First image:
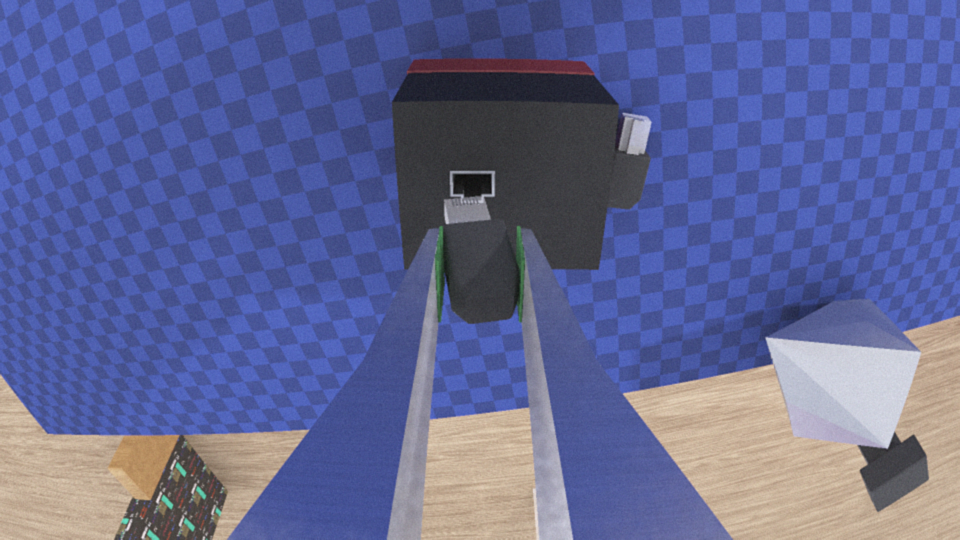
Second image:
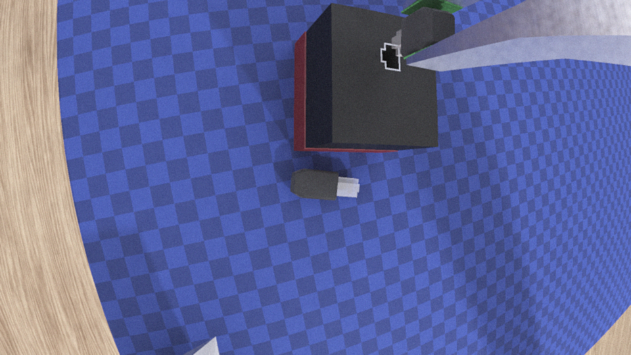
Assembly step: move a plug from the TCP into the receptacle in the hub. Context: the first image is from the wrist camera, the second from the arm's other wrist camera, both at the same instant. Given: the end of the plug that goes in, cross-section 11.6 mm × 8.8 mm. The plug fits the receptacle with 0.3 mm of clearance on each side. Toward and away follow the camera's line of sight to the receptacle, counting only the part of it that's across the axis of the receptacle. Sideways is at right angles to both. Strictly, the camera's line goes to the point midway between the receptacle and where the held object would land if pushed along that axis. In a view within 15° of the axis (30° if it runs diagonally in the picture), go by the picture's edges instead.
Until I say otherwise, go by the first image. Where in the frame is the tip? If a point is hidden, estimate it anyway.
(463, 206)

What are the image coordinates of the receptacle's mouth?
(472, 183)

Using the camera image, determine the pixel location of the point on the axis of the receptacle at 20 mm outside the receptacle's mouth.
(471, 213)

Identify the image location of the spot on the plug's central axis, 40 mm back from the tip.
(489, 306)

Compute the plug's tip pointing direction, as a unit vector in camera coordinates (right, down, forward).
[-0.17, -0.69, 0.70]

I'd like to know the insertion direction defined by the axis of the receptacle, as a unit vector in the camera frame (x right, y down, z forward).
[0.00, -0.55, 0.83]

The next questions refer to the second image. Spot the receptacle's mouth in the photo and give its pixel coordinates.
(392, 56)

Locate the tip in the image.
(402, 44)

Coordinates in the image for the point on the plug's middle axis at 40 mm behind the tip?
(442, 28)

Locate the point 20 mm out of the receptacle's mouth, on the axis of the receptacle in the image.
(414, 45)

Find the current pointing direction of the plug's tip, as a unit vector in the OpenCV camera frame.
[-0.14, -0.19, 0.97]

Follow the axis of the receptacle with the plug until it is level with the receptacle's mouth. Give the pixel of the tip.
(389, 52)

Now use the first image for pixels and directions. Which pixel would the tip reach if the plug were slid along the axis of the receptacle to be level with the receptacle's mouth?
(464, 188)

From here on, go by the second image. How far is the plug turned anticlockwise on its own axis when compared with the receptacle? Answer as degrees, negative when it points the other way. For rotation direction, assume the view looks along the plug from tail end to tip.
0

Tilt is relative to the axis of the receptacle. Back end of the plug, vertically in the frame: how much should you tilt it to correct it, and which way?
3°, up

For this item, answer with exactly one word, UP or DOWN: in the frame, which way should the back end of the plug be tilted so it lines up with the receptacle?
UP

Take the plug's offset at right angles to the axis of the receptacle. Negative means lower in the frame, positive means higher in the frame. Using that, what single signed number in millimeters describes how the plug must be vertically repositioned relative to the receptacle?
-3 mm

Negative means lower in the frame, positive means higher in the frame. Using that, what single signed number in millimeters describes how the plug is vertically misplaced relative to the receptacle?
+3 mm

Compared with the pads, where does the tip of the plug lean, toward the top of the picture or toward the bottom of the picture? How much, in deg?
up, 10°

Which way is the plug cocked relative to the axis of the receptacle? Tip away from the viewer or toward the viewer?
away

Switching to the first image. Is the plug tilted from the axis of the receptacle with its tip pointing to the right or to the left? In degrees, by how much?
left, 10°

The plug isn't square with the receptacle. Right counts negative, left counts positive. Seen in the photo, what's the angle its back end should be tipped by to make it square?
10°
